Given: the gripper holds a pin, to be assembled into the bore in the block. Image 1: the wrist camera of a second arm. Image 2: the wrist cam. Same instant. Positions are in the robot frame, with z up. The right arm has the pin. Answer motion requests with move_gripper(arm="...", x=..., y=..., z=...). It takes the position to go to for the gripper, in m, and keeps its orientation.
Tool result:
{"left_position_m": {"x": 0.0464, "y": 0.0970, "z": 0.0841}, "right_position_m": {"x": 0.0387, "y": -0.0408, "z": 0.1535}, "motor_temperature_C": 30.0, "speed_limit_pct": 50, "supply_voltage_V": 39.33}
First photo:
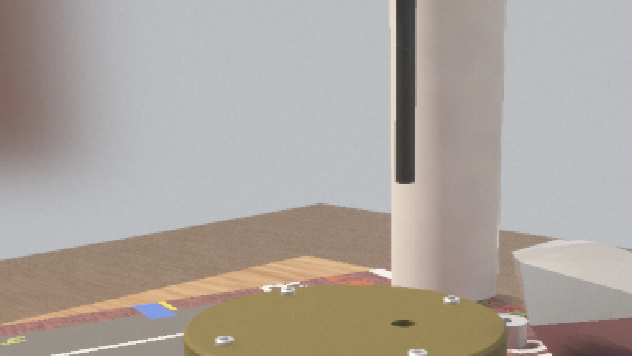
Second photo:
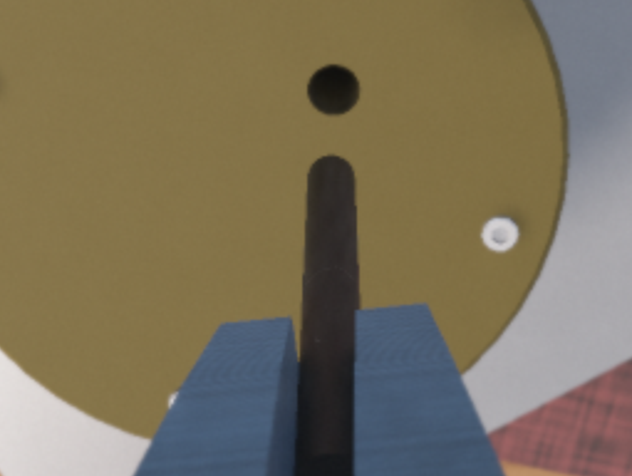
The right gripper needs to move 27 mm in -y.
move_gripper(arm="right", x=0.0387, y=-0.0678, z=0.1535)
